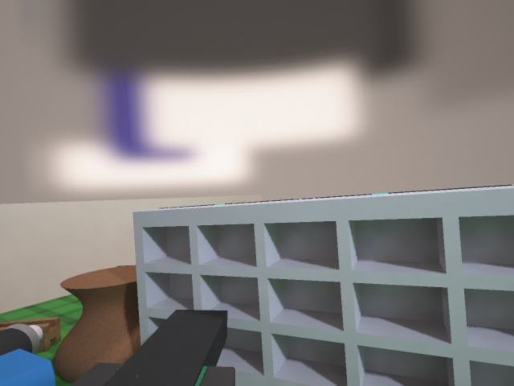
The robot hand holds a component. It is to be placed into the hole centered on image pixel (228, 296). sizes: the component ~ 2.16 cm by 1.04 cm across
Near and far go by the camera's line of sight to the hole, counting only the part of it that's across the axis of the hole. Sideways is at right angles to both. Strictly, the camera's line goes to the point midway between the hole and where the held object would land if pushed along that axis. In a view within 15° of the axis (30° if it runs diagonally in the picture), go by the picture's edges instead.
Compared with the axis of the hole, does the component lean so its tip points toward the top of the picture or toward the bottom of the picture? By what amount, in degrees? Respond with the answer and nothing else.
10° up
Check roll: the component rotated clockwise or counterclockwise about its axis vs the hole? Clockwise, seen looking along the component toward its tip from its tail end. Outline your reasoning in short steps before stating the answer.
Across its tip, its midline runs from (178, 321) to (225, 322)
Matched to the hole, that would run from (178, 322) to (225, 320)
So it's rolled about 3° clockwise
So: Clockwise
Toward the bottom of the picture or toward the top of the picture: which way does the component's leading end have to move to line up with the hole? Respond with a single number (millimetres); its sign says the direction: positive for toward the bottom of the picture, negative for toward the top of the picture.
-2.7
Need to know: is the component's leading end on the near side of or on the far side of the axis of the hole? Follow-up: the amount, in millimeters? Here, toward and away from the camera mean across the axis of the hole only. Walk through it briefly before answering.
Tip at (202, 321), hole at (228, 296)
Gap along the axis ≈ 10.4 mm
Pushed straight in, it lands at (215, 312)
Its miss has a component of 19.0 px to the far side
Scale that way ≈ 1.87 px/mm
Offset = 19.0 / 1.87 = 10.2 mm
So: 10.2 mm to the far side
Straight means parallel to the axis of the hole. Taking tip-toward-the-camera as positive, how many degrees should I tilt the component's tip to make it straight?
19 degrees
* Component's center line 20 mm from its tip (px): (188, 344)
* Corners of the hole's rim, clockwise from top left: (199, 274), (257, 277), (260, 321), (202, 314)
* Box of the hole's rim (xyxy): [199, 274, 260, 321]
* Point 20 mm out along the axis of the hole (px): (201, 313)
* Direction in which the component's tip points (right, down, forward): [0.06, 0.03, 1.00]
